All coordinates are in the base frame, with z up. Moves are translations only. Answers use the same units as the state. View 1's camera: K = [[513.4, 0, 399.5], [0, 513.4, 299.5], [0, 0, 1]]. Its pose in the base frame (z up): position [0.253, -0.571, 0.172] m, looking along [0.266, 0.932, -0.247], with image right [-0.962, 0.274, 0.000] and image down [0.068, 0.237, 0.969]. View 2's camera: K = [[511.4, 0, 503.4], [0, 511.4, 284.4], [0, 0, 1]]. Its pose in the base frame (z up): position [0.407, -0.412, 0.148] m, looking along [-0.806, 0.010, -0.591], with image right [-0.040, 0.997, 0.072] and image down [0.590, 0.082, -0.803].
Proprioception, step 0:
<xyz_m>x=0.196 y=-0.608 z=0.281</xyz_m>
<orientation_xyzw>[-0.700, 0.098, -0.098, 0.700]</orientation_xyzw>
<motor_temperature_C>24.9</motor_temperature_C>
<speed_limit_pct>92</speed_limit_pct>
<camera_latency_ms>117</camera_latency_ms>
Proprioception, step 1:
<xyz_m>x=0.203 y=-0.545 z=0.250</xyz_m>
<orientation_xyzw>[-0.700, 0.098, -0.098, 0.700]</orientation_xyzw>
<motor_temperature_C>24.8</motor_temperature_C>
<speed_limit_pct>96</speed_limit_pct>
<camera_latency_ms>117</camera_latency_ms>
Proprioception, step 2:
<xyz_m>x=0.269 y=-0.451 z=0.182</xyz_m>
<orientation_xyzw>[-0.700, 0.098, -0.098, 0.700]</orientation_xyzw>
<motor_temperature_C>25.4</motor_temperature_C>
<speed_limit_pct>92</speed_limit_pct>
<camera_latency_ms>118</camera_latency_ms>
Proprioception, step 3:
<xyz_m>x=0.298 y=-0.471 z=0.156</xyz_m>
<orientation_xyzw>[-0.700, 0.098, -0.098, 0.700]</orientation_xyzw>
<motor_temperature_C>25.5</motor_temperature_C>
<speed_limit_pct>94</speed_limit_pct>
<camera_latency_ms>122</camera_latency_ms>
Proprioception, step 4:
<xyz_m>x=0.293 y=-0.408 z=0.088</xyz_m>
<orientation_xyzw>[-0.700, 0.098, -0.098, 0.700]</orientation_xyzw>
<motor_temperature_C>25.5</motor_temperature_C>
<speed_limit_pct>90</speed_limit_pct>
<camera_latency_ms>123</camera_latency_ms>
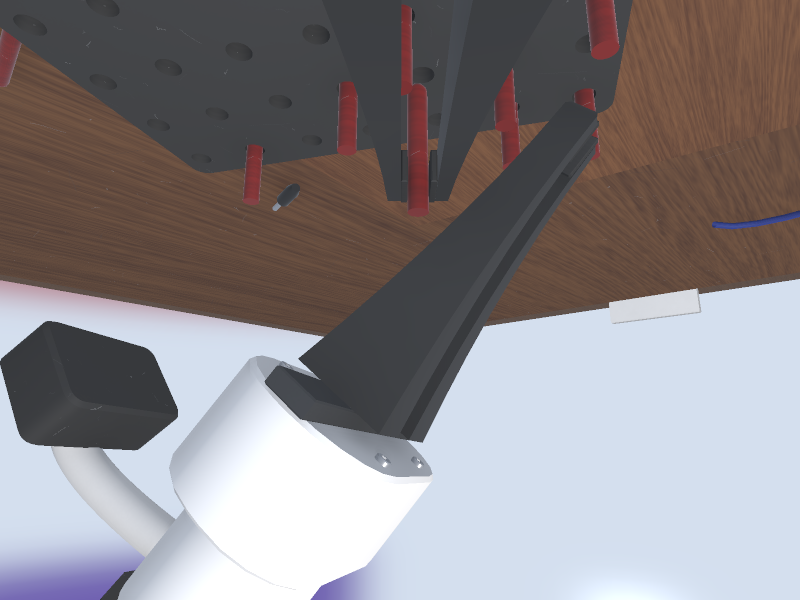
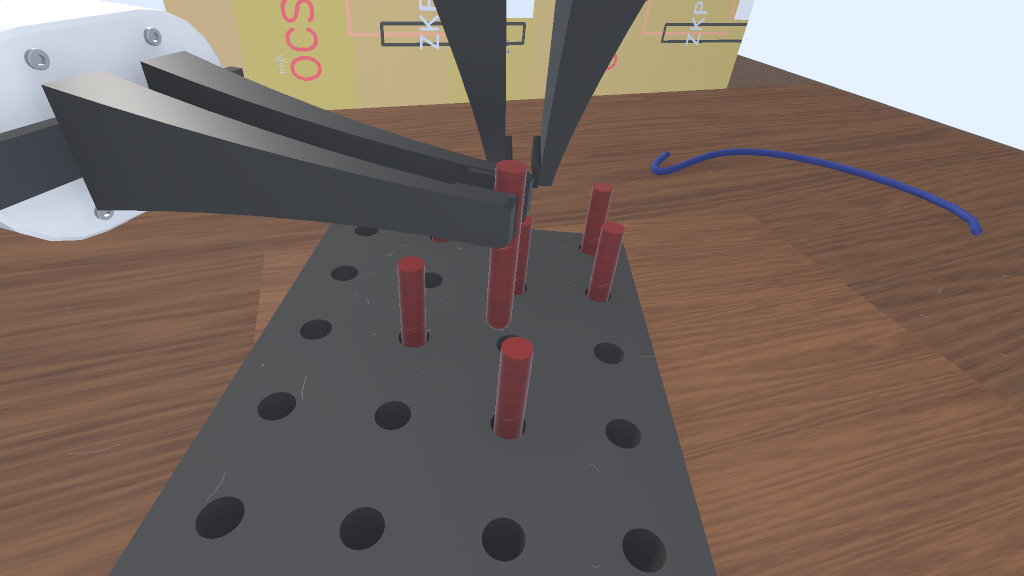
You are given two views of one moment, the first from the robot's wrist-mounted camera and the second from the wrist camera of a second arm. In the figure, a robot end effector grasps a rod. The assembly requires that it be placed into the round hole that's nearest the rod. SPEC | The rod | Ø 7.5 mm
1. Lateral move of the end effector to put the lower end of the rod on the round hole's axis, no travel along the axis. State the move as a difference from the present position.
x=-0.001 y=0.005 z=0.000
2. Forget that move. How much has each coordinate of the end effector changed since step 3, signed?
x=-0.005 y=0.063 z=-0.068
